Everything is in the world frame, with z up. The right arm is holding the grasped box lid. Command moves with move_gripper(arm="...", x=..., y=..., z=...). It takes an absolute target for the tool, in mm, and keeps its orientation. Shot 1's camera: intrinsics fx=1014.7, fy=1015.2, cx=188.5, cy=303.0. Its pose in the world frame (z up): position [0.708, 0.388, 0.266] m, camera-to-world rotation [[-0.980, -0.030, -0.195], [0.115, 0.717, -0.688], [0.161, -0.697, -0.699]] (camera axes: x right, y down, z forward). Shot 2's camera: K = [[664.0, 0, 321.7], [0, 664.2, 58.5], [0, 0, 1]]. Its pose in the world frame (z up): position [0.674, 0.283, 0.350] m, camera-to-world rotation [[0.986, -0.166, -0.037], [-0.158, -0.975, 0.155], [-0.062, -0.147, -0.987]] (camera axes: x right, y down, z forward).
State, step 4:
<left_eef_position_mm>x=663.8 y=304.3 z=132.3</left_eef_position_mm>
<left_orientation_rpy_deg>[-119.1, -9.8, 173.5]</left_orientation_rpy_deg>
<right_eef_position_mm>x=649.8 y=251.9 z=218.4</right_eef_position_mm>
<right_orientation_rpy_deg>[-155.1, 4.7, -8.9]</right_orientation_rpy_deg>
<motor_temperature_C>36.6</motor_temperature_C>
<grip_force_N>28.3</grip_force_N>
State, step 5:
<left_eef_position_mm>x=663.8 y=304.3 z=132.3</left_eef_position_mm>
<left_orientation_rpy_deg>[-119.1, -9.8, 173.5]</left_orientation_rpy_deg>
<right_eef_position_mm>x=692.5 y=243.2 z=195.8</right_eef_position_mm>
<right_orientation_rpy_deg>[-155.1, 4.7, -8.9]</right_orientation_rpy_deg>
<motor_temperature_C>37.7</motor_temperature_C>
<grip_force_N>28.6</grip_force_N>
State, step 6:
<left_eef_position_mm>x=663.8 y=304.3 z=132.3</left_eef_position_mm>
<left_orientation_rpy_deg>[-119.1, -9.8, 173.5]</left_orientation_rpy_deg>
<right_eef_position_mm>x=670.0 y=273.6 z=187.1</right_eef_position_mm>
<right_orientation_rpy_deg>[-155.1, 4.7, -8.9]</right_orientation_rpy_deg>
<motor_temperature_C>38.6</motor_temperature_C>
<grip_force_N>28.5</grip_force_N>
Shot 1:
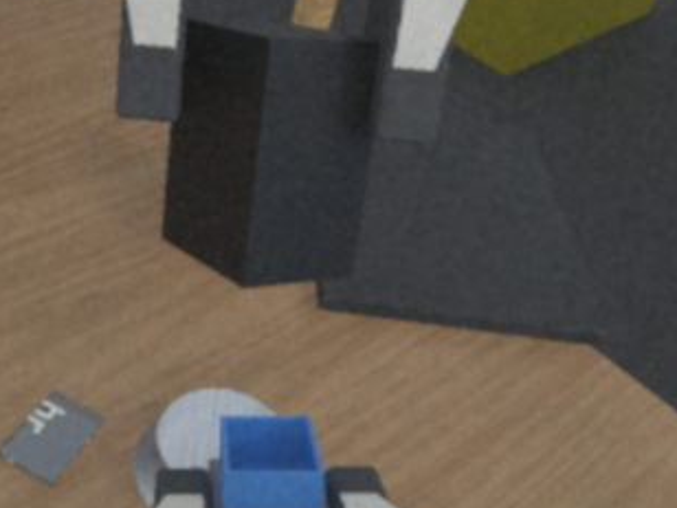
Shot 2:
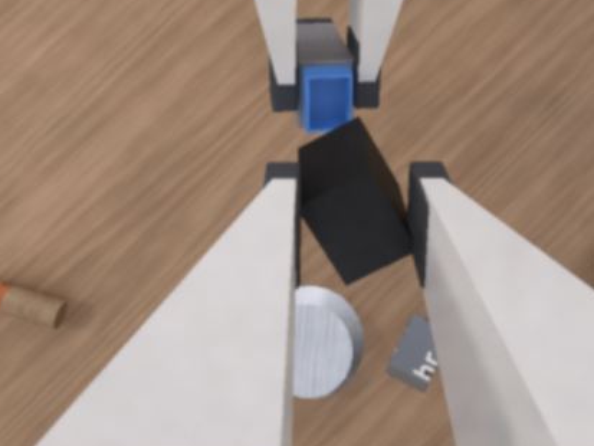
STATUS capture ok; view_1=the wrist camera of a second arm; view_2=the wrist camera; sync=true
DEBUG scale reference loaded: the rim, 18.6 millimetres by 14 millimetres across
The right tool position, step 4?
x=649.8 y=251.9 z=218.4
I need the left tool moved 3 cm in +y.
move_gripper(arm="left", x=663.8, y=334.3, z=132.3)
